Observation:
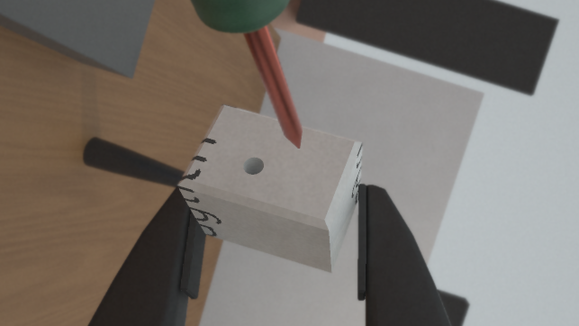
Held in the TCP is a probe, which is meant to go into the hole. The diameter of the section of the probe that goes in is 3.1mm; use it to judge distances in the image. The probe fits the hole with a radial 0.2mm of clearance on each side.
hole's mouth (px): (253,165)
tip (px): (298,147)
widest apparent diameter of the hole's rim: 21 px
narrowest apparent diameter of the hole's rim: 17 px
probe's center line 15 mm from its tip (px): (275,84)
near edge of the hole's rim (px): (255,174)
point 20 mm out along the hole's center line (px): (230,85)
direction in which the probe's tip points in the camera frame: [0.10, 0.42, 0.90]
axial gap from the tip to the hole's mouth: 6.2 mm
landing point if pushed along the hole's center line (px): (301,168)
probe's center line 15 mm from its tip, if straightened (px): (290,82)

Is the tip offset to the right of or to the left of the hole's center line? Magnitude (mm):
right, 7.9 mm

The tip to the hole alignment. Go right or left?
left

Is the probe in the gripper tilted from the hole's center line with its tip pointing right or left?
right

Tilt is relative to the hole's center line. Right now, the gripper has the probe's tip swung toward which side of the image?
Right

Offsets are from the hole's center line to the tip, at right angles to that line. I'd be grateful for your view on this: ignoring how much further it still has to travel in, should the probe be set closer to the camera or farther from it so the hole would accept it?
farther
